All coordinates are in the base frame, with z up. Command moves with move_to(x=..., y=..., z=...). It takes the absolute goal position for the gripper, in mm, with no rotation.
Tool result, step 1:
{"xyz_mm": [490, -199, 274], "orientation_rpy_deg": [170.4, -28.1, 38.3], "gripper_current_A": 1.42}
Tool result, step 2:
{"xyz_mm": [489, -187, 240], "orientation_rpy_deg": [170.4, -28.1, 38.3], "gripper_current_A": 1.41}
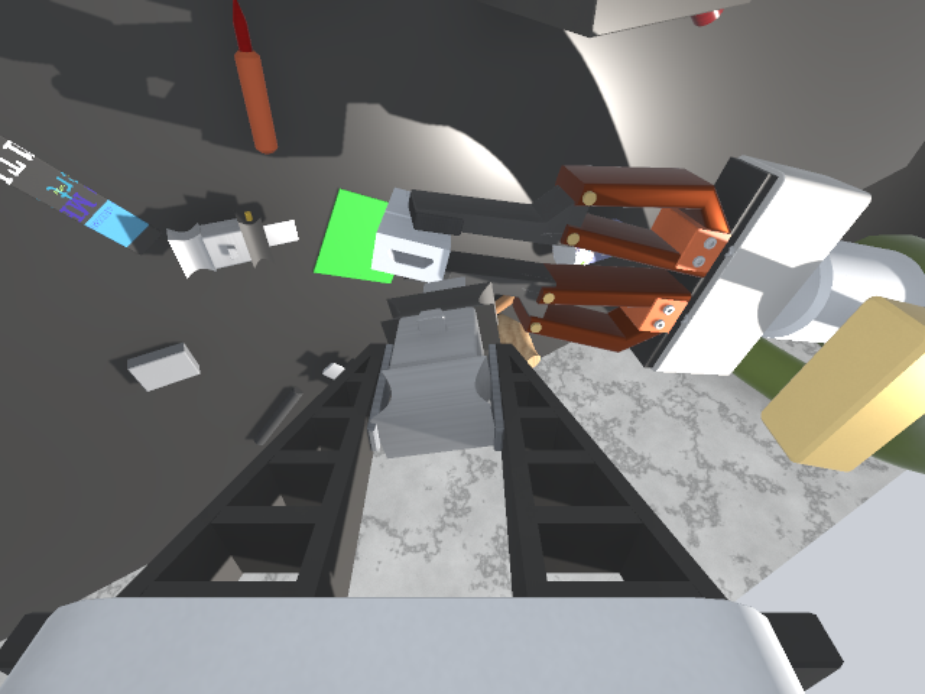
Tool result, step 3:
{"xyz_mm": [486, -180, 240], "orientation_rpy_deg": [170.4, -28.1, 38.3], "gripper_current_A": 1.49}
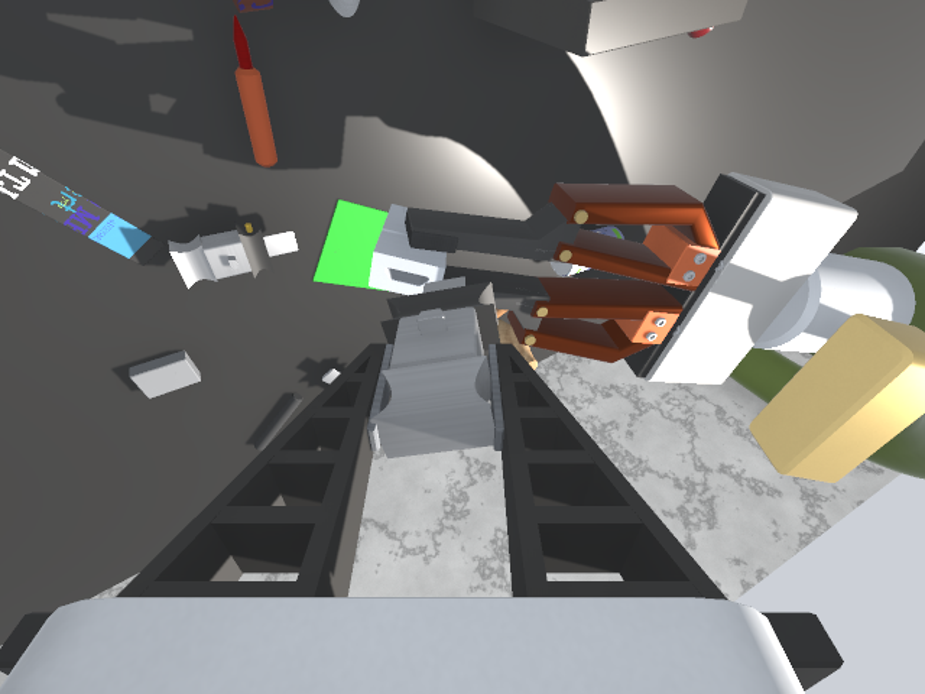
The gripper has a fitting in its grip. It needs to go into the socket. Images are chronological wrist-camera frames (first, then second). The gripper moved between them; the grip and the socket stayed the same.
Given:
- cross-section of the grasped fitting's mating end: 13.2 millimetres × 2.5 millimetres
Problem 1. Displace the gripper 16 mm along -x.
move_to(x=470, y=-180, z=240)
